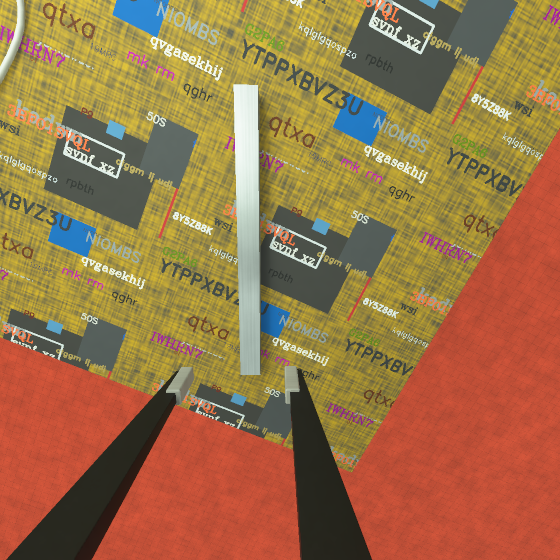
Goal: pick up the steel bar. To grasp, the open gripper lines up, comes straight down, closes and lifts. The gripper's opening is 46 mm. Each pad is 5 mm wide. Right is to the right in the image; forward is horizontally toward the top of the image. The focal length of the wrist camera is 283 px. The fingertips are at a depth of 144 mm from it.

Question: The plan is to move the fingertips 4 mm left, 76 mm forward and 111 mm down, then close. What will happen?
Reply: It's held firmly, and lifts cleanly.

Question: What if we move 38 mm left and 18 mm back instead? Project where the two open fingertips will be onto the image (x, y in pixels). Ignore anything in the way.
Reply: [122, 405] and [210, 404]

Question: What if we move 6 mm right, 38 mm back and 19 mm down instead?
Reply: [216, 414] and [292, 413]

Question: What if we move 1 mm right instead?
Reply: [195, 373] and [286, 372]

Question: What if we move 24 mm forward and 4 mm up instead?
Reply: [188, 332] and [284, 331]
